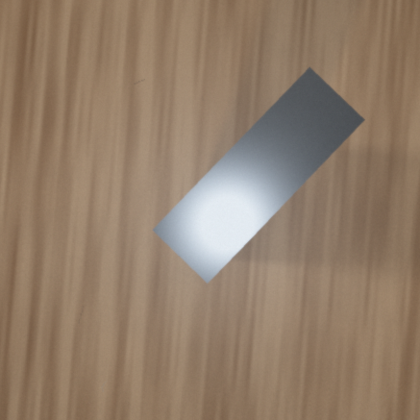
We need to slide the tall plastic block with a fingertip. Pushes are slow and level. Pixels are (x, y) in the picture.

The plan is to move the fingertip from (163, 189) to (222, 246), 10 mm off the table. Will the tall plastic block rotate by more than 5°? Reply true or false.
true
